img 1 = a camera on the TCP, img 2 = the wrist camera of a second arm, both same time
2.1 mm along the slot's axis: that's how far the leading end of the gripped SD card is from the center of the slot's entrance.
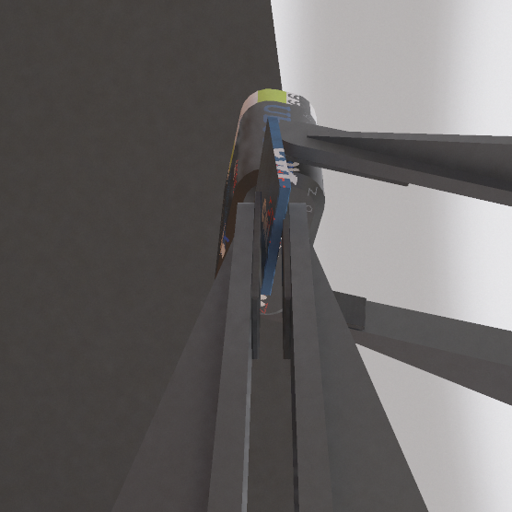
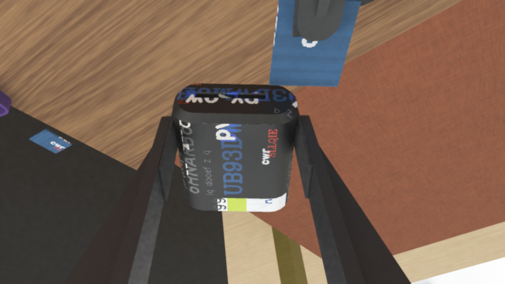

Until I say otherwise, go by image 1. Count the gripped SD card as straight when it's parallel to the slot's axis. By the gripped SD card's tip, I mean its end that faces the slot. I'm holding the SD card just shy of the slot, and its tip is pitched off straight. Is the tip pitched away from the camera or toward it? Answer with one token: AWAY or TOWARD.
AWAY

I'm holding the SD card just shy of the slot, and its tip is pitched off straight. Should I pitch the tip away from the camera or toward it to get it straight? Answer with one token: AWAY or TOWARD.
TOWARD
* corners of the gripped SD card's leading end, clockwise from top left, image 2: (269, 81), (336, 83), (337, 87), (269, 85)
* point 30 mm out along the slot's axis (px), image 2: (228, 12)
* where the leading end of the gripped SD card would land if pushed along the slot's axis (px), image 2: (302, 89)
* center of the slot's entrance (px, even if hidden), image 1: (259, 256)

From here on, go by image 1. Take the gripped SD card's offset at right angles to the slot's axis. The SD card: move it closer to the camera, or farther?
Farther

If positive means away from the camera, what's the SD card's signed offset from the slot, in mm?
-26 mm
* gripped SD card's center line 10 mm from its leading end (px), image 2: (308, 60)

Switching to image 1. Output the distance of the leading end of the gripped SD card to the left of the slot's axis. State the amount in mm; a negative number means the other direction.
0
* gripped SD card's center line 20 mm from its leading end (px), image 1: (270, 211)
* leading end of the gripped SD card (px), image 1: (264, 167)
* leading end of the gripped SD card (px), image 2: (303, 84)

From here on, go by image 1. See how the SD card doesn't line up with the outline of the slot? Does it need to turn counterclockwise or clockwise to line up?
clockwise

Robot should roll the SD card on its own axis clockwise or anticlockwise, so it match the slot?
clockwise
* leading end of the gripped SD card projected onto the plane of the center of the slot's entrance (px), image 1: (264, 162)

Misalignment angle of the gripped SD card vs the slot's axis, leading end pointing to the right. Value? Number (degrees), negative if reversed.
-4.2
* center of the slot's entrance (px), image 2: (230, 95)

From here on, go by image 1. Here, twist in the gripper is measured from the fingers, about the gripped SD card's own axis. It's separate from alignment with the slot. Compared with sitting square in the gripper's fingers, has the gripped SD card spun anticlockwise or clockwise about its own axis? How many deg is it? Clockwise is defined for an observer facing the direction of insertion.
8.7° clockwise

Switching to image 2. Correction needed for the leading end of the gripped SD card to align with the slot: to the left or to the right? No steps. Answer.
left

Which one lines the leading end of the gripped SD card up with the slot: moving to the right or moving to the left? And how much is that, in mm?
25 mm left
